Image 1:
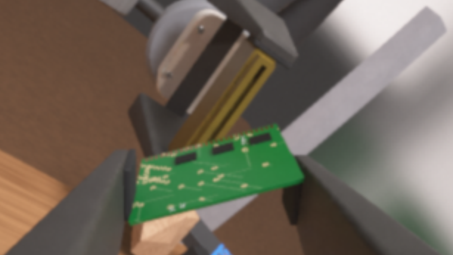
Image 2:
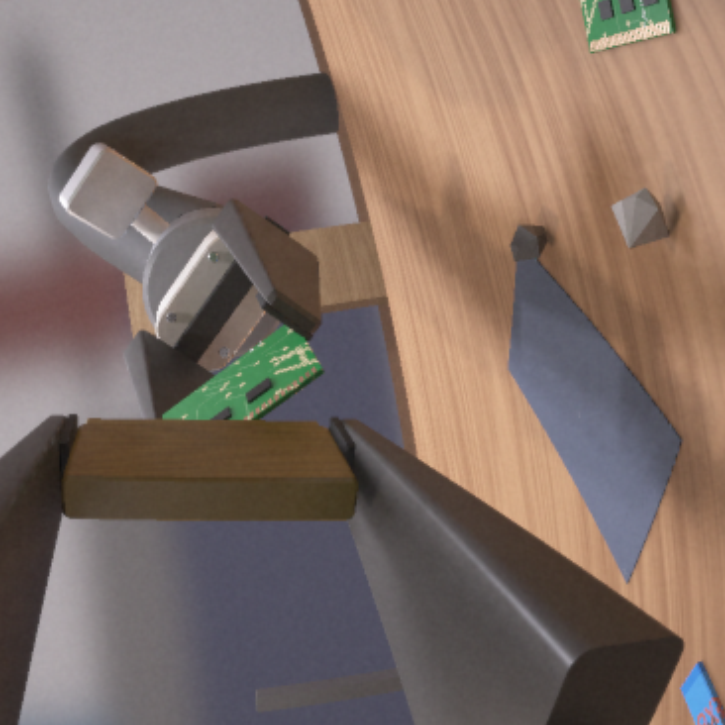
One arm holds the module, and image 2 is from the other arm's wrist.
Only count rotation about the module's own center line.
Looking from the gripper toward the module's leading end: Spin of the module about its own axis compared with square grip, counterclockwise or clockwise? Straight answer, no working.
Counterclockwise
